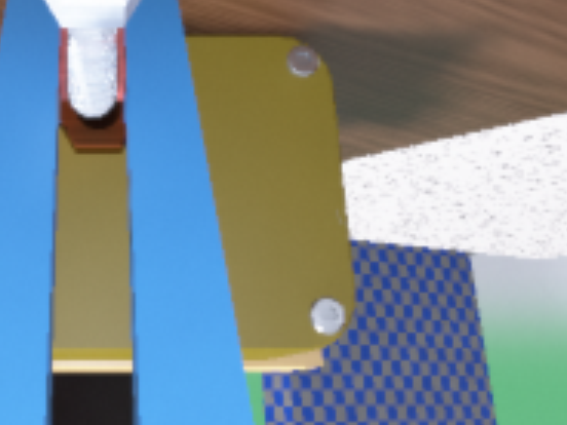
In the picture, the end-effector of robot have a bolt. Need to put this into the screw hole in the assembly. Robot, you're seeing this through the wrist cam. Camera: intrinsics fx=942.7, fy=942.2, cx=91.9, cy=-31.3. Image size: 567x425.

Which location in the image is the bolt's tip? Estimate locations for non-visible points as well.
(92, 93)
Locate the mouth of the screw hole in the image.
(98, 107)
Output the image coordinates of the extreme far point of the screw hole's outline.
(98, 84)
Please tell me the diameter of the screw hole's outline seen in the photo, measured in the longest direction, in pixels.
47 px
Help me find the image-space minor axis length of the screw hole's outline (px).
45 px
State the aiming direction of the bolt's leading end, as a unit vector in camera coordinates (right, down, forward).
[0.00, 0.41, 0.91]
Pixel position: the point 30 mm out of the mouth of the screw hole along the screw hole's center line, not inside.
(99, 49)
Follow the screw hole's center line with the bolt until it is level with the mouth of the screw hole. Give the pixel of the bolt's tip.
(92, 113)
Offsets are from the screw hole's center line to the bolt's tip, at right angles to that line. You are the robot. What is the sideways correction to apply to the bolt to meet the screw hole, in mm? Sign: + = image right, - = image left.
+1.0 mm
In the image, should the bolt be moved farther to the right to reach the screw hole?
Yes
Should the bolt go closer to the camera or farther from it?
Farther
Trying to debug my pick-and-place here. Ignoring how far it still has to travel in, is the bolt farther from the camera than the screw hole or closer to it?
Closer
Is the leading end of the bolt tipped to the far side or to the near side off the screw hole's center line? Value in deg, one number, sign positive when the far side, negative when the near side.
0
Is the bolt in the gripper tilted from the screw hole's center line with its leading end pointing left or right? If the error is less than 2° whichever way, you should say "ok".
ok
